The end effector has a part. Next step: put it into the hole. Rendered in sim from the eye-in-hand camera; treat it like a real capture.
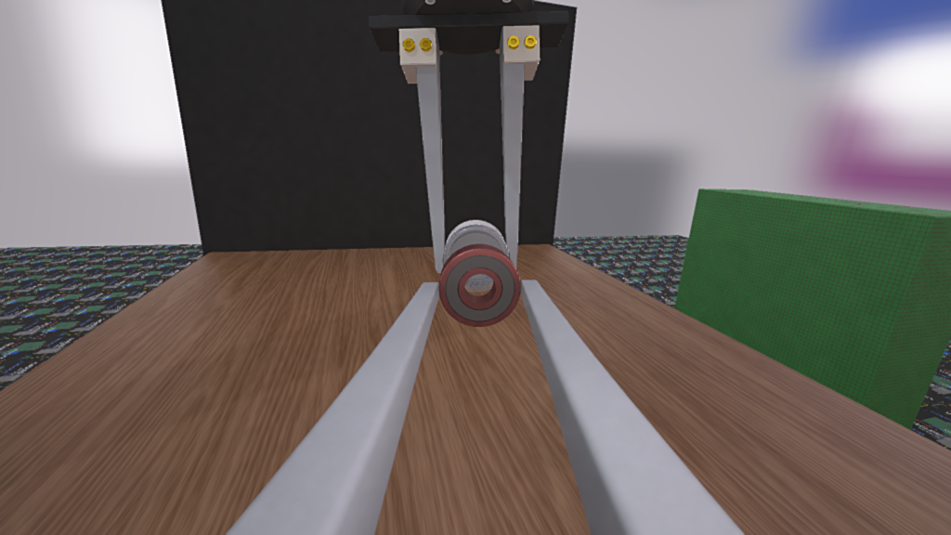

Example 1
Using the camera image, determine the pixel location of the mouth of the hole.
x=476, y=260
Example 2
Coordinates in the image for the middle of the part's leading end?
x=478, y=281
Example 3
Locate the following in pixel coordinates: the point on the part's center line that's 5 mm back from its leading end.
x=479, y=286
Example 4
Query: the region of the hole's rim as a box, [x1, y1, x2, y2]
[448, 233, 504, 287]
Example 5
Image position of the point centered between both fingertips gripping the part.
x=479, y=287
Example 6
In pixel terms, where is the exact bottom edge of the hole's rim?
x=476, y=287
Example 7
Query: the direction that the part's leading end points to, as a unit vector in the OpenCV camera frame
[-0.06, -0.26, 0.97]
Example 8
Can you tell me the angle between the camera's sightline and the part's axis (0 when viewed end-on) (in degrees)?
17°
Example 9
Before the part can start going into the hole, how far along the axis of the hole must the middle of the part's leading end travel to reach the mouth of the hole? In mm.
Unclear from nearly end-on: roughly 37 to 56 mm. A look from the side would settle it.
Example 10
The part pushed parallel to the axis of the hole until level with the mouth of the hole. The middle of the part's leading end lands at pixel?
x=475, y=249
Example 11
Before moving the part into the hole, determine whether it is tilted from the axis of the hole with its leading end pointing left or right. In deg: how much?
left, 2°
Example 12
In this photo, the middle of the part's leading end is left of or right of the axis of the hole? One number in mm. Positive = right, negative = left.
-0.3
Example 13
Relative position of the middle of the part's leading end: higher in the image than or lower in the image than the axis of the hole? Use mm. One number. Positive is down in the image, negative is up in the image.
-5.5
